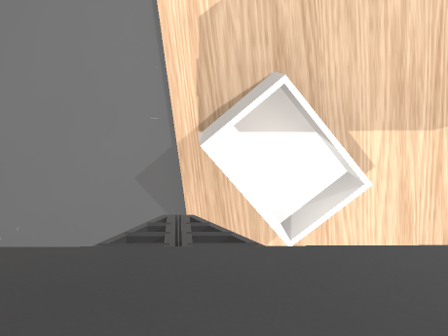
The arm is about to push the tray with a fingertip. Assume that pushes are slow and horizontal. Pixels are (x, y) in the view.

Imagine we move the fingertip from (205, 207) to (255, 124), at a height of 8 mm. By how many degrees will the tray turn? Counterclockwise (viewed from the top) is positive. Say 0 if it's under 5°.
-43
